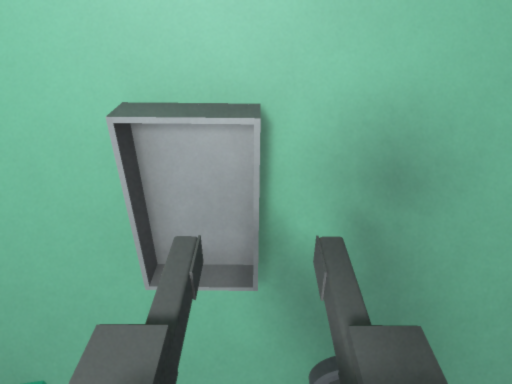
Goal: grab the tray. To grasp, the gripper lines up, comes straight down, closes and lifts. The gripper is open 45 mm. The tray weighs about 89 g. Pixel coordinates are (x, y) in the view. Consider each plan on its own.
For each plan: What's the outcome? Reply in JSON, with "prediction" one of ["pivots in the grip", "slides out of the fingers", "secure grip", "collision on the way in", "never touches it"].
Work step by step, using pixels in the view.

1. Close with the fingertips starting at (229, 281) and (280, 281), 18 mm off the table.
Way in: a finger hits the tray at (228, 287).
Answer: {"prediction": "collision on the way in"}

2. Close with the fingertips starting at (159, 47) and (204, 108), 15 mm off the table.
Way in: a finger hits the tray at (200, 117).
Answer: {"prediction": "collision on the way in"}
